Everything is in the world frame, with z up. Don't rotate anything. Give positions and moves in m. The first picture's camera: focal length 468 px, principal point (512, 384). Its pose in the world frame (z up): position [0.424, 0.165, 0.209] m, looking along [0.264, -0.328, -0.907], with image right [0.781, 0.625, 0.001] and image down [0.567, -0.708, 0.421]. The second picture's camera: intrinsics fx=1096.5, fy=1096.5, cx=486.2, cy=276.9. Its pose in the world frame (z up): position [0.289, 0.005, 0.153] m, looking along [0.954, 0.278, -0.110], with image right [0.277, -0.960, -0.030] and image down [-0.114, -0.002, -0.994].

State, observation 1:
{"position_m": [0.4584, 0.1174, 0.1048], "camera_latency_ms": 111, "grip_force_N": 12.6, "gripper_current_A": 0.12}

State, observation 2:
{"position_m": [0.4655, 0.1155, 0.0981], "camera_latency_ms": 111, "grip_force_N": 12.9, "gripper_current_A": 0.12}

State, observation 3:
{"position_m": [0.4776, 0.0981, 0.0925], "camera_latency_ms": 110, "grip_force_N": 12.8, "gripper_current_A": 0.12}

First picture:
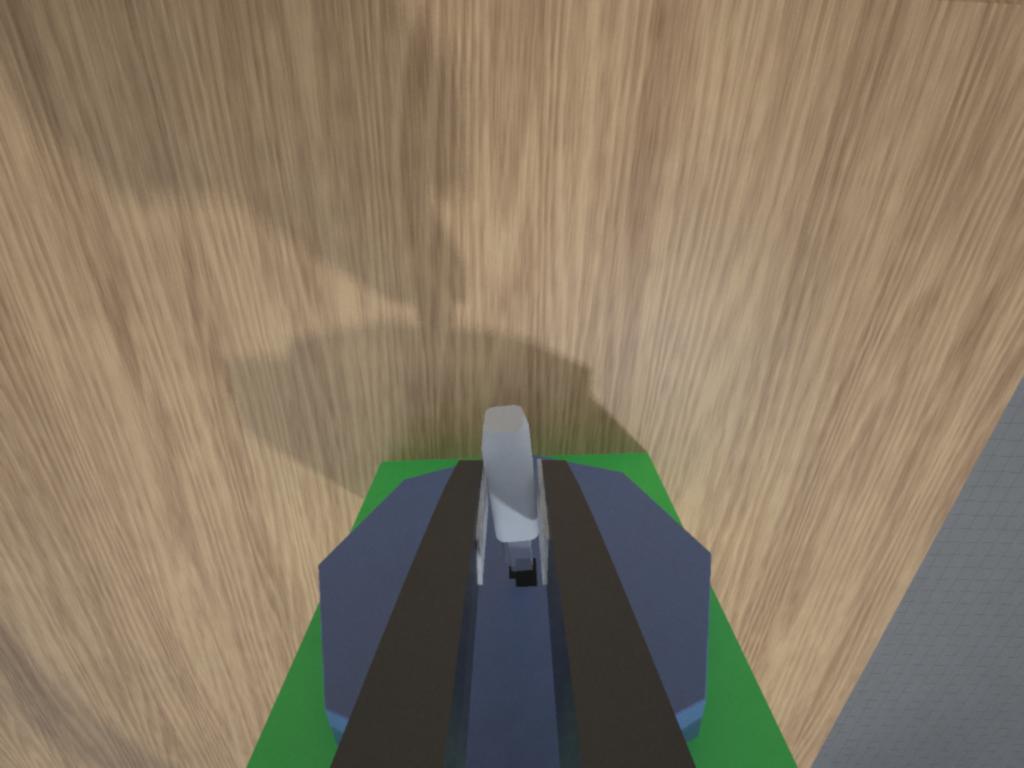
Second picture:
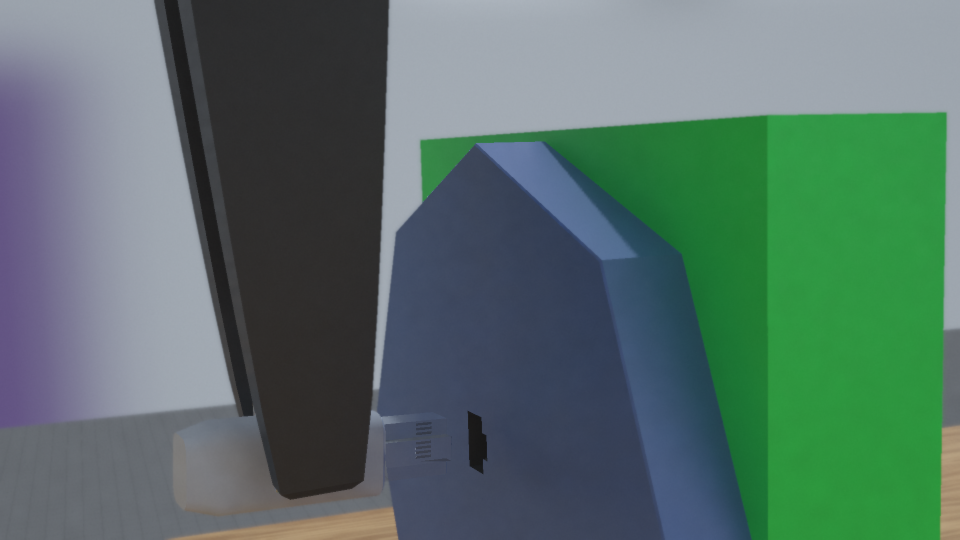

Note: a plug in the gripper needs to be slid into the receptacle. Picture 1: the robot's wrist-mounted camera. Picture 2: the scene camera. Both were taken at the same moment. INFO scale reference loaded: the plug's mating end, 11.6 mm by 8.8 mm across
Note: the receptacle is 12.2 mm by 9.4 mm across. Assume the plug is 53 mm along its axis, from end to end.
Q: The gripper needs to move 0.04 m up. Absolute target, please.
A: [0.4776, 0.0981, 0.1325]
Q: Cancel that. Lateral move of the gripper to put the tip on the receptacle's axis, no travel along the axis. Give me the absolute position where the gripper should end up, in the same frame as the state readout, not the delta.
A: [0.4785, 0.0989, 0.0912]
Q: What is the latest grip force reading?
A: 12.8 N
